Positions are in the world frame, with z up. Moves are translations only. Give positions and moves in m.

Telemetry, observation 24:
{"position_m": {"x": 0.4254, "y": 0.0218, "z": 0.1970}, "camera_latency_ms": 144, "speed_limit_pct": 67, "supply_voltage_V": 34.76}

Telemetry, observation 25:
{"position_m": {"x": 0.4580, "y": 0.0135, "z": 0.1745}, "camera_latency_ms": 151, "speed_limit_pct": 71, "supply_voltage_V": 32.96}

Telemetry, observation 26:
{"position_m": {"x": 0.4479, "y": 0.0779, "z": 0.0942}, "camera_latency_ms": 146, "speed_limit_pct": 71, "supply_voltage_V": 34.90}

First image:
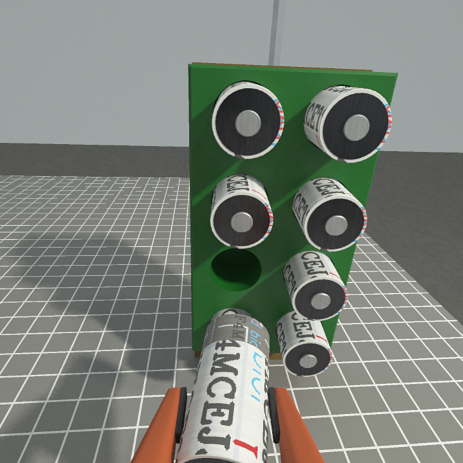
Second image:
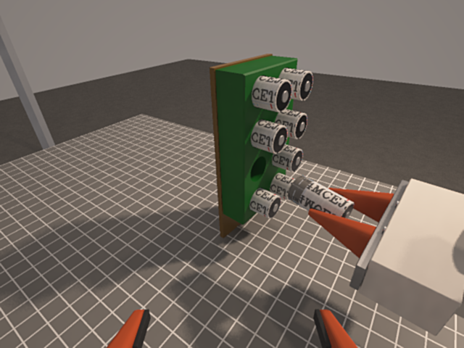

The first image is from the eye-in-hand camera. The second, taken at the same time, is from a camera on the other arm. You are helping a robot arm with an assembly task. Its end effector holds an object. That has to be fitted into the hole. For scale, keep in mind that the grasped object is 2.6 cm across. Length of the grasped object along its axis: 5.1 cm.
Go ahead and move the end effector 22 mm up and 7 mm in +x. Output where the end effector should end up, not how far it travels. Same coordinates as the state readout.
{"x": 0.4549, "y": 0.0779, "z": 0.1162}
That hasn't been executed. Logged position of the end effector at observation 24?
{"x": 0.4254, "y": 0.0218, "z": 0.1970}
